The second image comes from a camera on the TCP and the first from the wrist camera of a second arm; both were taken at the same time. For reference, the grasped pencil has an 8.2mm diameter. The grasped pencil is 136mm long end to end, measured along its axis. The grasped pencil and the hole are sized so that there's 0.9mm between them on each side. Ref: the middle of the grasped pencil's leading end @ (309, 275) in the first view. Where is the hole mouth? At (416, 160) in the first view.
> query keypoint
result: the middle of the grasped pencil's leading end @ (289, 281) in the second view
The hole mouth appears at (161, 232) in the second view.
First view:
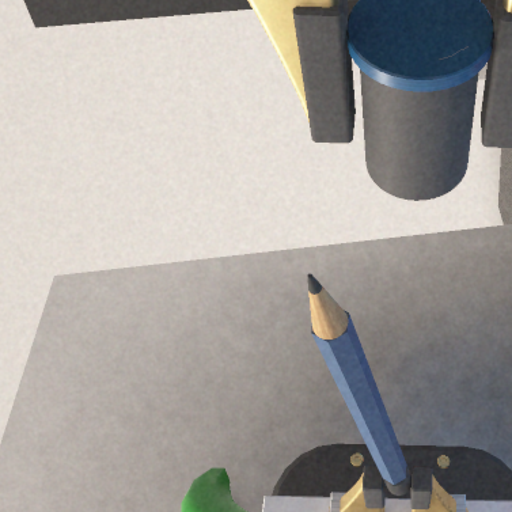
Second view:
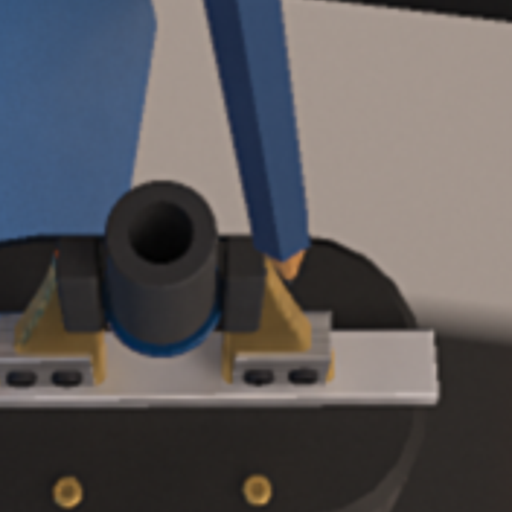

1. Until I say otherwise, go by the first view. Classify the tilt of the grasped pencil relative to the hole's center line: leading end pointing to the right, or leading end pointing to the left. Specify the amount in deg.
6.5° left
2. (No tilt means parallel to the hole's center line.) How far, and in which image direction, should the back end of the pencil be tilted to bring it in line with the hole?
6.5° to the left
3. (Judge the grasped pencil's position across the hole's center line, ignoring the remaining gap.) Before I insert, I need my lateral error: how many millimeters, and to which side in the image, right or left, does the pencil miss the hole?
19.7 mm, left
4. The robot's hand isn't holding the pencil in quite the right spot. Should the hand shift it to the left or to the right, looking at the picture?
It should shift it to the right.
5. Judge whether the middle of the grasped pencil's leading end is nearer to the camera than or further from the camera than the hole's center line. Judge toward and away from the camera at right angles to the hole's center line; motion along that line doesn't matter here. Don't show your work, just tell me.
Nearer
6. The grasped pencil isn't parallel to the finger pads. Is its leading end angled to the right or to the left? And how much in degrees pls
6.6° left
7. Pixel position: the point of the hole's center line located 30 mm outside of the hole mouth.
(414, 252)
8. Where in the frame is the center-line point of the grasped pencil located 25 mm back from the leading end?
(336, 336)
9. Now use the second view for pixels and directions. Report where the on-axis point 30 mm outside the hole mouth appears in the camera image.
(159, 152)
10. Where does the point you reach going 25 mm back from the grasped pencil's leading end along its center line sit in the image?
(278, 214)
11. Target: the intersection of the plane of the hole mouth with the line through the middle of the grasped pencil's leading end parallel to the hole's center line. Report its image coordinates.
(283, 319)
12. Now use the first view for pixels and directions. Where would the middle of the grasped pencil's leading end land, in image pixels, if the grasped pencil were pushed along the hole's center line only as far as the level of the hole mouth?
(299, 223)
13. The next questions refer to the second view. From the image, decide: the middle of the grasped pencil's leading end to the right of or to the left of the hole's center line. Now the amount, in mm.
19.0 mm right
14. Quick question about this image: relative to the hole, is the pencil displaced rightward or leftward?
It's displaced rightward.
